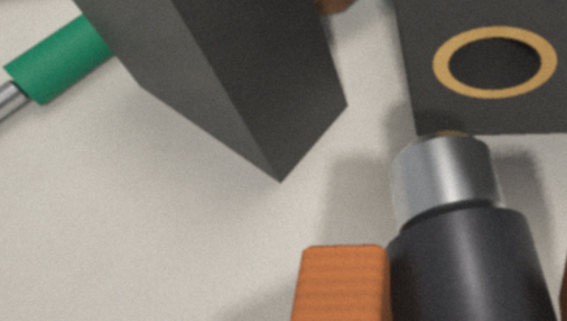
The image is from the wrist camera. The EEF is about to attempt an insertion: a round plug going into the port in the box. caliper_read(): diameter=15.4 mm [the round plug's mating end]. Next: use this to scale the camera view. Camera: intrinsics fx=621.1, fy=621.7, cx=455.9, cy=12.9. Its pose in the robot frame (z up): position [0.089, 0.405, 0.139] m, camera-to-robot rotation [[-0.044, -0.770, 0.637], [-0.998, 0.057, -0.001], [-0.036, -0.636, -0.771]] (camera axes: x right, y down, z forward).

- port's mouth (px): [494, 64]
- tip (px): [436, 149]
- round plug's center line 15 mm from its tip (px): [458, 248]
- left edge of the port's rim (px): [447, 66]
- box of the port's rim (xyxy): [447, 36, 541, 90]
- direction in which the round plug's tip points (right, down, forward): [-0.21, -0.74, 0.63]
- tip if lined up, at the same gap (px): [500, 154]
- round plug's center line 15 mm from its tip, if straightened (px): [435, 251]
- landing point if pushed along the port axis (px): [437, 59]
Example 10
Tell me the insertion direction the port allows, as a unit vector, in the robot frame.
[1.00, -0.03, 0.00]
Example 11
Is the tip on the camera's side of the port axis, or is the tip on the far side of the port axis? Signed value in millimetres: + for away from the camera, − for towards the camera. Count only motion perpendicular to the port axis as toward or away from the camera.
-2.0
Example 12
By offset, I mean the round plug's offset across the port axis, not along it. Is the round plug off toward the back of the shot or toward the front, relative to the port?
Toward the front
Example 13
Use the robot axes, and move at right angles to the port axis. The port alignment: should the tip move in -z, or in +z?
-z
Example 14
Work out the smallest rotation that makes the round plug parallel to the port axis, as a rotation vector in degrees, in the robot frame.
[0, 0, -12]
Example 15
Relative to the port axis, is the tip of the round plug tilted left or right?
left
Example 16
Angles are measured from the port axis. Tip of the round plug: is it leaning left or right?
Left.
